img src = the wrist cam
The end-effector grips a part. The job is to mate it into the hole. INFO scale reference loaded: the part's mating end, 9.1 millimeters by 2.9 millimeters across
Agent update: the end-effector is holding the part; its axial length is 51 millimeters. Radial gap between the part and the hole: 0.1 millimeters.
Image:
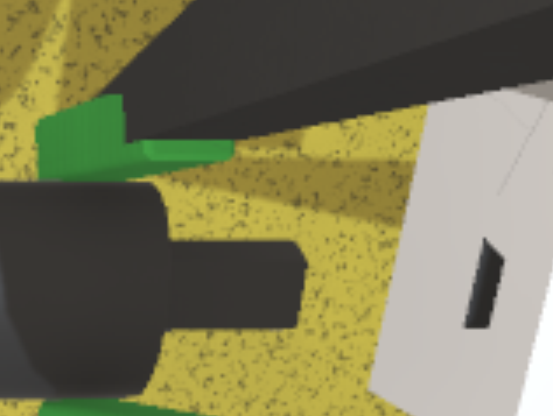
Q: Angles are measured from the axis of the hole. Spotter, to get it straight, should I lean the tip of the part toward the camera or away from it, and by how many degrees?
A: Away from the camera, 7°
